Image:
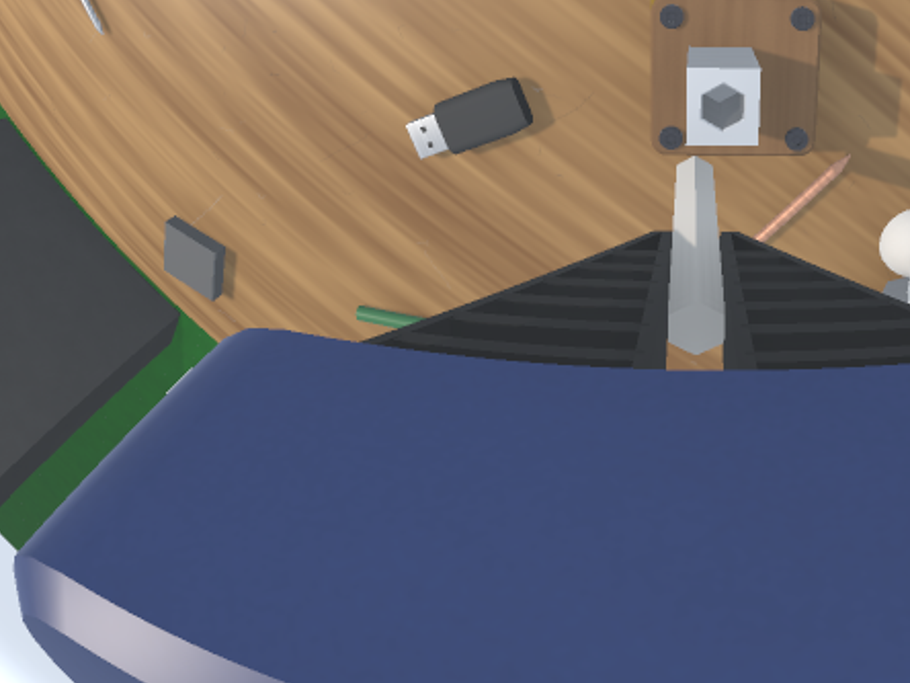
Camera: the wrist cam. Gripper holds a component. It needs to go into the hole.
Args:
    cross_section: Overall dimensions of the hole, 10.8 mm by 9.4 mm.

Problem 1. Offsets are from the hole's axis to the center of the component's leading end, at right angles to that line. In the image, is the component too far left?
Yes
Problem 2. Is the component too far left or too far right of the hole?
left
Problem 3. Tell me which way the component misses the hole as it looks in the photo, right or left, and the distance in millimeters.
Left, 7.2 millimeters
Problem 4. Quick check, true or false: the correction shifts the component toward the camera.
True
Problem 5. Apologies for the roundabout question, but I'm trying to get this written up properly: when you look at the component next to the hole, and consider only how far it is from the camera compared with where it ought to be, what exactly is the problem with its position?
It's too far from the camera
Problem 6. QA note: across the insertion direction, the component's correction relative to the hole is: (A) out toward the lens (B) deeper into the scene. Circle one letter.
A
